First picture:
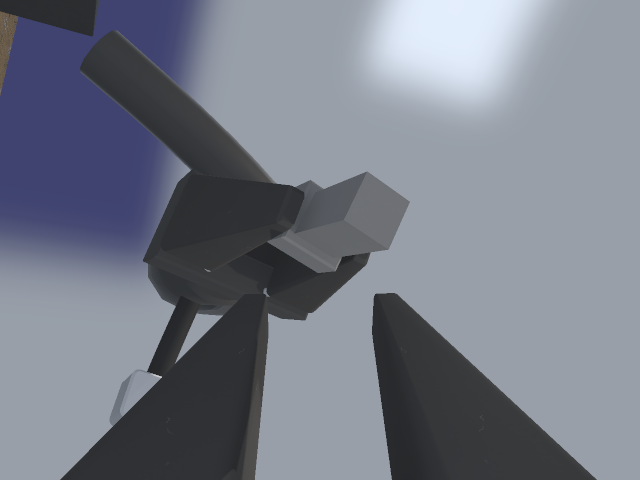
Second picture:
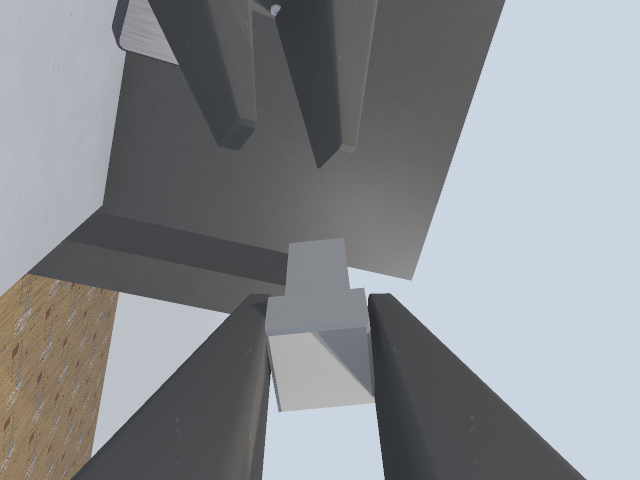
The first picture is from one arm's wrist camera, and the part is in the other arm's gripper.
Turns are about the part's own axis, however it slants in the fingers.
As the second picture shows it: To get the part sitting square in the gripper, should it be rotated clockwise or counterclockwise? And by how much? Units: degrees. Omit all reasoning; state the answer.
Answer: 6° clockwise
